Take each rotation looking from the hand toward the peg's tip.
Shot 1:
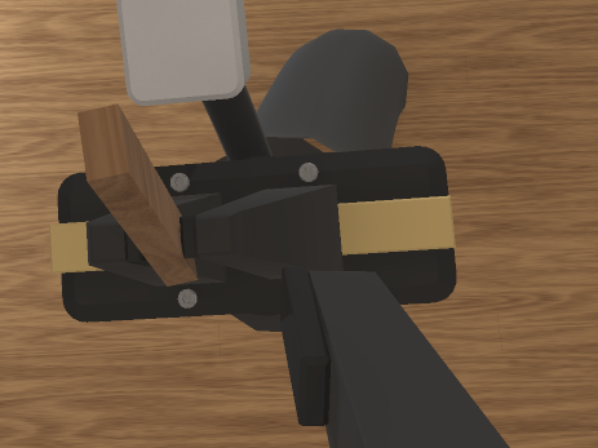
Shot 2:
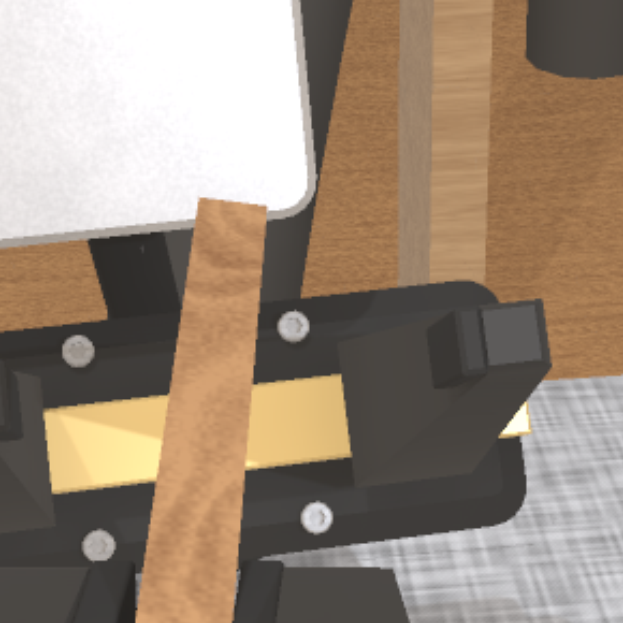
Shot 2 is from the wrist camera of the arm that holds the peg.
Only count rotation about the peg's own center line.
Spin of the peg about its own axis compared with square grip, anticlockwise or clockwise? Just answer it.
clockwise

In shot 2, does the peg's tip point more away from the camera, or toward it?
away
